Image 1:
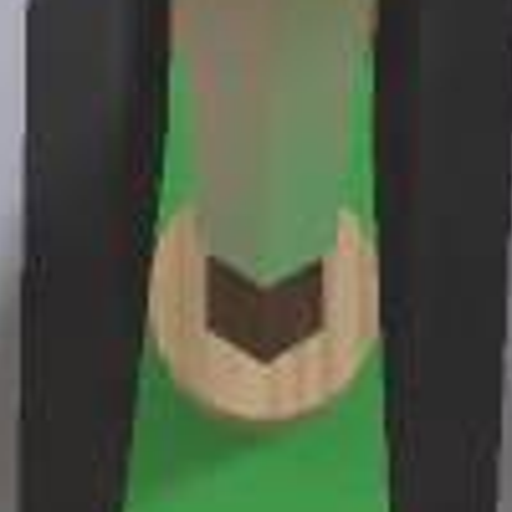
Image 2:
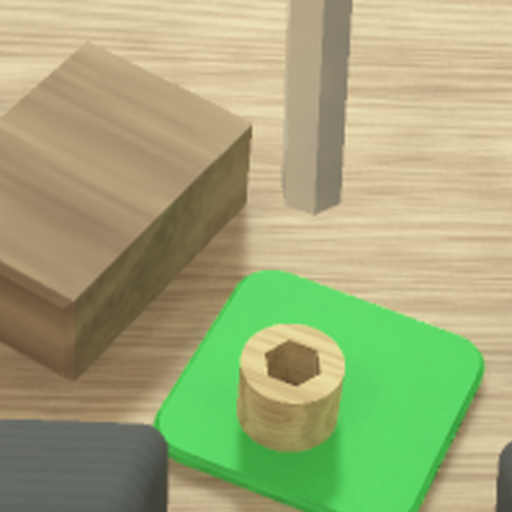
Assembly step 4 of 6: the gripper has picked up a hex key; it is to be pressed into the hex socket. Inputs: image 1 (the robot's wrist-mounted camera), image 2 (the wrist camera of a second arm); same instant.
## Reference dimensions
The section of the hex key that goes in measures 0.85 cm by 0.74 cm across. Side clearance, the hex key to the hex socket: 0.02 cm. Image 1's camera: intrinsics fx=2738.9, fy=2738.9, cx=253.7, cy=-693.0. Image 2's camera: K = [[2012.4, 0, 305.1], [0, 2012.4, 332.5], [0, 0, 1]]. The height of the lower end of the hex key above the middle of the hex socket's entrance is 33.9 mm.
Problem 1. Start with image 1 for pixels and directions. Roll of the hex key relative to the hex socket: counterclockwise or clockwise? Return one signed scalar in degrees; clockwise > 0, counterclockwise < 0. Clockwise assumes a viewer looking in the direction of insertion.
+2
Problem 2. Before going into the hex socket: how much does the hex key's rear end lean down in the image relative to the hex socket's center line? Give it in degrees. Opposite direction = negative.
-3
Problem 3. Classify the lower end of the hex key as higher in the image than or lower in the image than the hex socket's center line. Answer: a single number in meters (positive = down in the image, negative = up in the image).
-0.0001
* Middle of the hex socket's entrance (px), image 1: [265, 292]
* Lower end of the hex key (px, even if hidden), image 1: [267, 207]
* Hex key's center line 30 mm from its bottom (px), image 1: [272, 61]
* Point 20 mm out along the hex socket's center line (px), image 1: [266, 247]
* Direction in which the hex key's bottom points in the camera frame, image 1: [0.00, 0.50, 0.87]
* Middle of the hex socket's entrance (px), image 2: [292, 363]
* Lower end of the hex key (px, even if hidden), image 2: [311, 196]
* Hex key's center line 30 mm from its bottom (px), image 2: [318, 15]
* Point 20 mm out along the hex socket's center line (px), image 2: [303, 268]
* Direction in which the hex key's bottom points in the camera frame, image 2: [-0.03, 0.67, 0.74]
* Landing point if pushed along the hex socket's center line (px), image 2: [292, 362]
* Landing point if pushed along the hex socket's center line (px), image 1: [265, 290]
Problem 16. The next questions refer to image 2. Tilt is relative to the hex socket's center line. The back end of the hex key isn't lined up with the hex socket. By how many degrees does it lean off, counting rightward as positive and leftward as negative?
-3°
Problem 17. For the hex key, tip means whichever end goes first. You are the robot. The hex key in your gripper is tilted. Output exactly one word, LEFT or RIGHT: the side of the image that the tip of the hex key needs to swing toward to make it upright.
LEFT
